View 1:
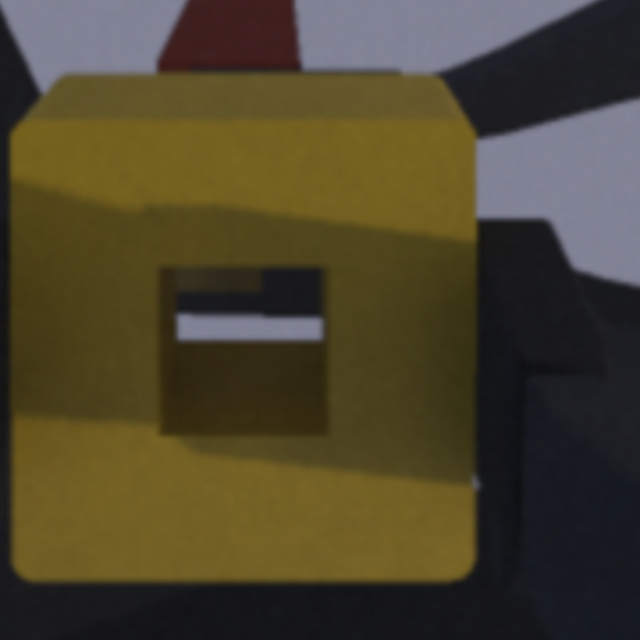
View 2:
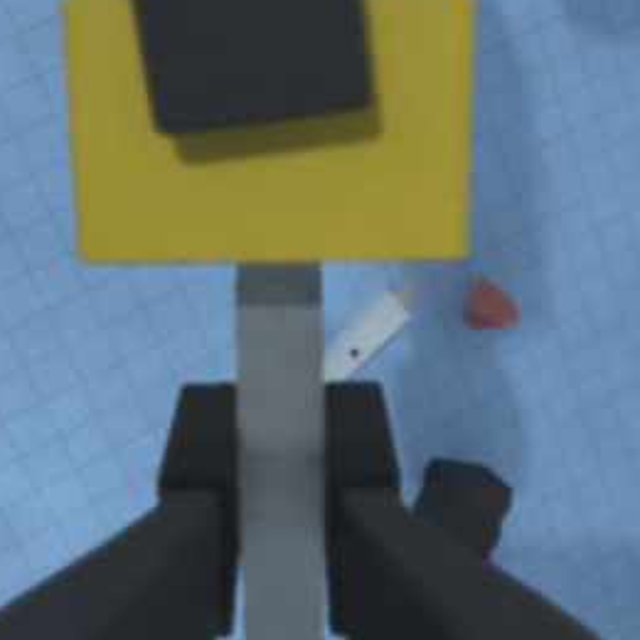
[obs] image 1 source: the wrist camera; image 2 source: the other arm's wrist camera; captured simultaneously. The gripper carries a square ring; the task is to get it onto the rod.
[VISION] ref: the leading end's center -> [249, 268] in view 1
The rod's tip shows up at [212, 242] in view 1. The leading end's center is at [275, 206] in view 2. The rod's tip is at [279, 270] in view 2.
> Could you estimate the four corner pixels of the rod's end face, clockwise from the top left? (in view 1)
[163, 193], [261, 193], [261, 290], [164, 290]

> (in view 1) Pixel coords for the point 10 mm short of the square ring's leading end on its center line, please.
[246, 310]

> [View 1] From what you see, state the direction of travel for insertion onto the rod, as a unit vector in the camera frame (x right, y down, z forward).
[-0.01, -0.04, 1.00]

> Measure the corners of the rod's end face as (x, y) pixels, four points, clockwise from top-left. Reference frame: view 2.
[238, 256], [320, 255], [322, 285], [234, 286]

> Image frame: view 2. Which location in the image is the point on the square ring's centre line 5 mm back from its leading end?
[274, 145]

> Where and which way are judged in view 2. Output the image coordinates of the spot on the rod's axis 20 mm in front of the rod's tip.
[275, 32]

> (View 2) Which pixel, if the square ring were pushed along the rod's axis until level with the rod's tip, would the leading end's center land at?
[276, 282]

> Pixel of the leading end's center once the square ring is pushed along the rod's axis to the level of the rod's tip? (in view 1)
[250, 245]

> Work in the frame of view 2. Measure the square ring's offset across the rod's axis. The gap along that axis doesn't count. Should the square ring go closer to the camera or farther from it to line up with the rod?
Farther

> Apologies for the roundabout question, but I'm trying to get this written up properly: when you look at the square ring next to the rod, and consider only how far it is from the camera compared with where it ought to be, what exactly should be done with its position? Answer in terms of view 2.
Move it farther from the camera

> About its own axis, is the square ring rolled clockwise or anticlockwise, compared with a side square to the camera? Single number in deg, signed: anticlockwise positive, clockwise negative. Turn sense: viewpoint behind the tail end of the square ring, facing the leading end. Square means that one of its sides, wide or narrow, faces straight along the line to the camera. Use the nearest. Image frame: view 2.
-1.0

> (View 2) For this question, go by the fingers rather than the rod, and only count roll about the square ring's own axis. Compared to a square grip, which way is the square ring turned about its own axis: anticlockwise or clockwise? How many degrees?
0.0°

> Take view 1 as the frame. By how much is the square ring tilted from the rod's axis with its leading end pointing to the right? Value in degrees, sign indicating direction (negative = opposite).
0.1
